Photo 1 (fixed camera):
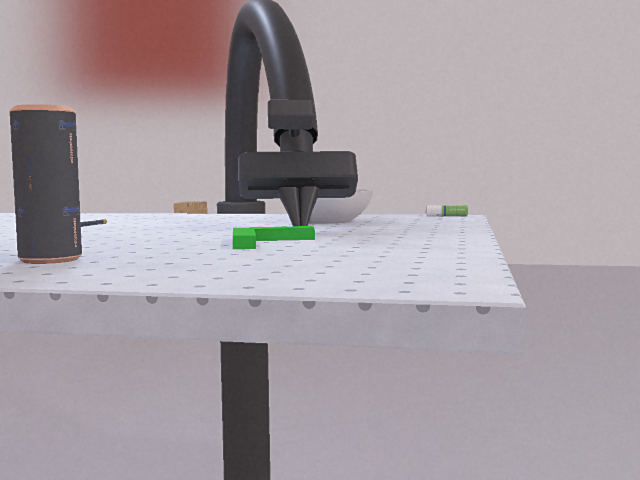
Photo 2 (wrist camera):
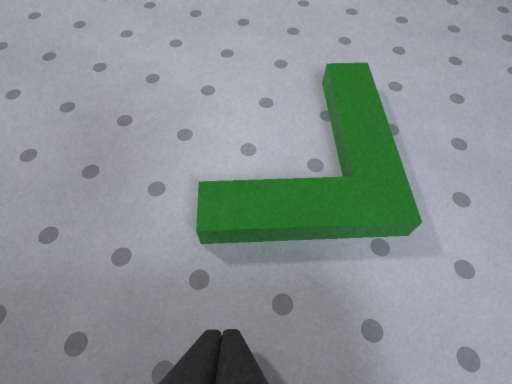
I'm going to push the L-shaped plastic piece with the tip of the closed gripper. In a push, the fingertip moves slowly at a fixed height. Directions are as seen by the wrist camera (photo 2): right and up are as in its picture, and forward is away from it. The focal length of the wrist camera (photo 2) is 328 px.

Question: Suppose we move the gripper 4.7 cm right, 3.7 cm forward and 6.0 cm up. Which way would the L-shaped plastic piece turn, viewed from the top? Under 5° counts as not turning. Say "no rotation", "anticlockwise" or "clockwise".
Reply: no rotation
